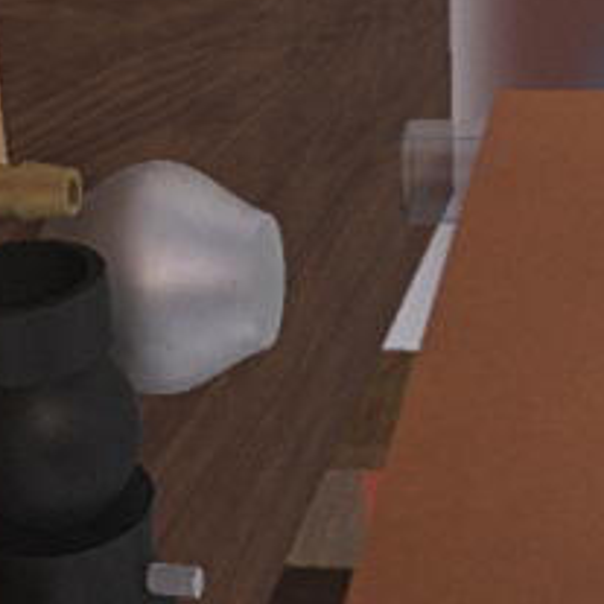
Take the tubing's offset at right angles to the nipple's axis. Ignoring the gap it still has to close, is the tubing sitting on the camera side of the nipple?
Yes
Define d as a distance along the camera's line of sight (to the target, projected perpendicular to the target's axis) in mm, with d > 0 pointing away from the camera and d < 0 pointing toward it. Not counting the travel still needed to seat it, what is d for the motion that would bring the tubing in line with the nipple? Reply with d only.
1
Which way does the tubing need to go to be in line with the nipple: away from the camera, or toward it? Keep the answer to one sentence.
It needs to go away from the camera.
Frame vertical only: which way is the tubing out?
Toward the top
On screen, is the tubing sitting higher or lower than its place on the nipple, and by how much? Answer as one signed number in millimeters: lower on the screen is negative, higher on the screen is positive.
+3 mm
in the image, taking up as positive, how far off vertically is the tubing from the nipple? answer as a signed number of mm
+3 mm
